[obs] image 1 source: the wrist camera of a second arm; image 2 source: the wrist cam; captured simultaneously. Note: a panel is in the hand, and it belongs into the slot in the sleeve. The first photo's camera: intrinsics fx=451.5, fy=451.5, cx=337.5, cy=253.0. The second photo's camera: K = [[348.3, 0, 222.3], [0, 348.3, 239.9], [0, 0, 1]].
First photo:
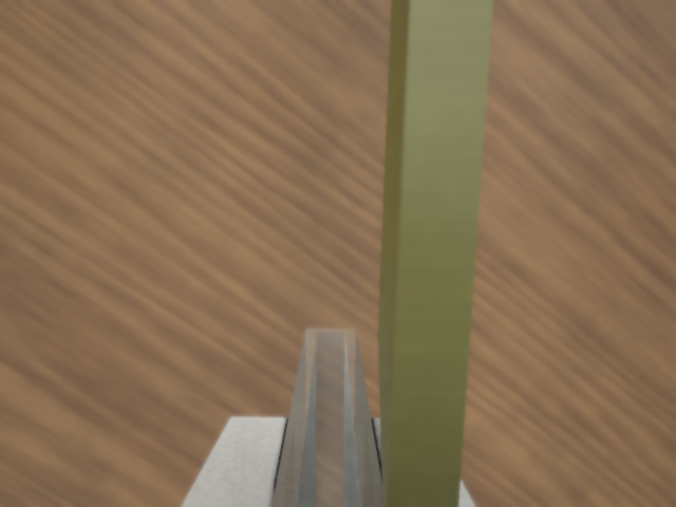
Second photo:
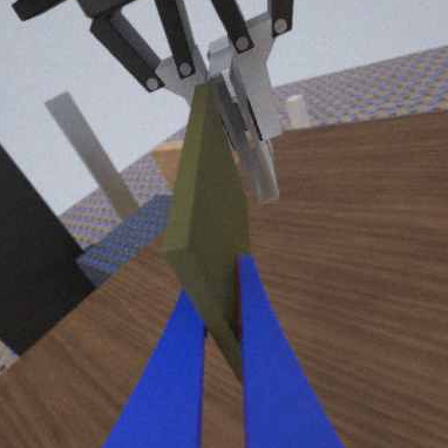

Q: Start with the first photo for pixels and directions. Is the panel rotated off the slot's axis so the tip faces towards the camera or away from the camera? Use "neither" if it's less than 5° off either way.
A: neither

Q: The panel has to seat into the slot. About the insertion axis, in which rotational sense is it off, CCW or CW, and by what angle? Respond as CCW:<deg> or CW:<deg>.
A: CW:5.2

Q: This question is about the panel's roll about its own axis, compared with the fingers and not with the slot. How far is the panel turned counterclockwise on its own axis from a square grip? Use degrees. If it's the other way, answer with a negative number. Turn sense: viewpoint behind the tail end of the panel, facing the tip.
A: 17.1

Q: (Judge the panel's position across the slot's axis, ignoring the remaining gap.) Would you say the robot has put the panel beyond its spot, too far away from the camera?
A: No

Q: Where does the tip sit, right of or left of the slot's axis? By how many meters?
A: 0.0104 m right

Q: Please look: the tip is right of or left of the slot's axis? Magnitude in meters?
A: 0.0104 m right

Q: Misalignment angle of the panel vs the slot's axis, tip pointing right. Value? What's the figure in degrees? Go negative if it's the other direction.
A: -0.9

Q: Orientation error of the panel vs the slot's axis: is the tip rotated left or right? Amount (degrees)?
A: 0.9° left
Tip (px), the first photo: [398, 398]
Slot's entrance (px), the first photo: [330, 392]
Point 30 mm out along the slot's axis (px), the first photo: [332, 198]
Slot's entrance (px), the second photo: [247, 147]
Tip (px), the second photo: [224, 149]
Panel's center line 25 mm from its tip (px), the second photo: [223, 180]
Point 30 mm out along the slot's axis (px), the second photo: [251, 183]
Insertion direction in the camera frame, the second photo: [0.00, -0.67, 0.75]
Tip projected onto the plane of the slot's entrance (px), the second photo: [224, 149]
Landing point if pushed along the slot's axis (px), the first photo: [398, 402]
